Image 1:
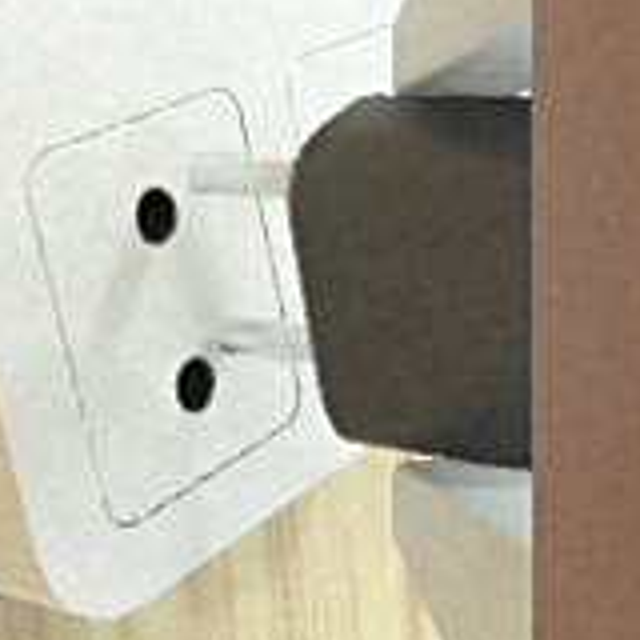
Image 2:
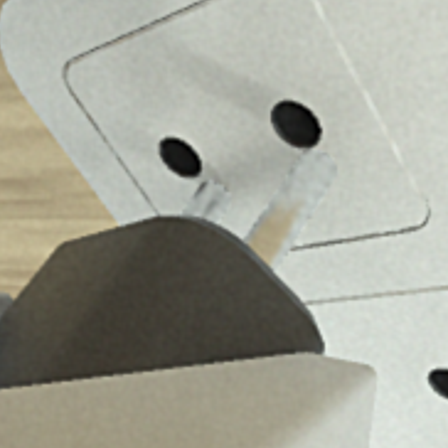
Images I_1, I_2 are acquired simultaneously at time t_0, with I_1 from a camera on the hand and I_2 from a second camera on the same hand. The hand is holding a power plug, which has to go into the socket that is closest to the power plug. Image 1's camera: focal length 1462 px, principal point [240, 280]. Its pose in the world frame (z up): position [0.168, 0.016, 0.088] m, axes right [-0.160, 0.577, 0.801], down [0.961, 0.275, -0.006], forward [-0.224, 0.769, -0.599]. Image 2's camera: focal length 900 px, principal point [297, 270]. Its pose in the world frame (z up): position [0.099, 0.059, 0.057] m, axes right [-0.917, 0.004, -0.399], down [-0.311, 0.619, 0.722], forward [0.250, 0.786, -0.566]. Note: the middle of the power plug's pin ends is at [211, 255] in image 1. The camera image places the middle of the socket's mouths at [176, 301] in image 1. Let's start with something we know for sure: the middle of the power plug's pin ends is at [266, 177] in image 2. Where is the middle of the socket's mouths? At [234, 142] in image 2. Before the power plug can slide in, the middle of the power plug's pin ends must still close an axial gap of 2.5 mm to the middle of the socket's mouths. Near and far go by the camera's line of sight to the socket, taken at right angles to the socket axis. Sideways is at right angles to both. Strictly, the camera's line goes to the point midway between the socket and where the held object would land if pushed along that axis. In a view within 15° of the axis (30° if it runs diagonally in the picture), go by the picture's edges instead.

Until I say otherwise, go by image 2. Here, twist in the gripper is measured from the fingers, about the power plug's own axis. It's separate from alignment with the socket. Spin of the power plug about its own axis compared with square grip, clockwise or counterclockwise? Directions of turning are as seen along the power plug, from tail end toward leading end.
Counterclockwise

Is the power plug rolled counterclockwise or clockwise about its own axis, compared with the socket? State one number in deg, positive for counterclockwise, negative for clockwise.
5.9

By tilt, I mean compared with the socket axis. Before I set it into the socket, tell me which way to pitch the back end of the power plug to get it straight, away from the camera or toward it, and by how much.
Toward the camera by 8.7°

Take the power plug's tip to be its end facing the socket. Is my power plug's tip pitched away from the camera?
No.

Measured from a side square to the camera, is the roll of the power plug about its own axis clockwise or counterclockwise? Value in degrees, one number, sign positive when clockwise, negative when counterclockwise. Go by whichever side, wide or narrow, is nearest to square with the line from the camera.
23.5
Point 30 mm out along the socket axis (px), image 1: [408, 314]
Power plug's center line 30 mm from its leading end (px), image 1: [472, 280]
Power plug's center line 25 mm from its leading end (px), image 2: [145, 352]
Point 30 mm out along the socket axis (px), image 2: [77, 319]
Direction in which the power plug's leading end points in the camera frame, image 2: [0.46, -0.75, 0.48]
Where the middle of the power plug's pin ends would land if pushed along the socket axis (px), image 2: [276, 165]
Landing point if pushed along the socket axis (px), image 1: [194, 255]

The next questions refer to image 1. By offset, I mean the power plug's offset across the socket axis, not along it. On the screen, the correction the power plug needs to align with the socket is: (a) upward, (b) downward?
(b) downward

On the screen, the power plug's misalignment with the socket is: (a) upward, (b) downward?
(a) upward

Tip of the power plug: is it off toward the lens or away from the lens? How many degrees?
Toward the lens, 9.2°

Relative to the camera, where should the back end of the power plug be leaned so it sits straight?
Toward the camera
